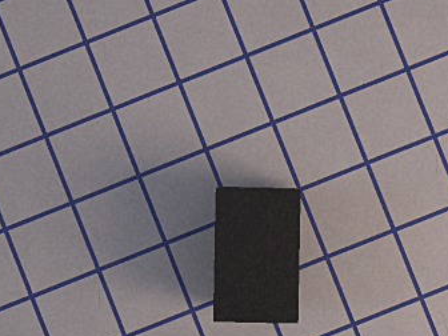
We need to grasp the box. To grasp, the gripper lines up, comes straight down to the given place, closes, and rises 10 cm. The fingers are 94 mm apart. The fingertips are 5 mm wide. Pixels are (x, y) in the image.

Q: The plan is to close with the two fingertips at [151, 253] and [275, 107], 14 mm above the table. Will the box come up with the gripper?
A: No.
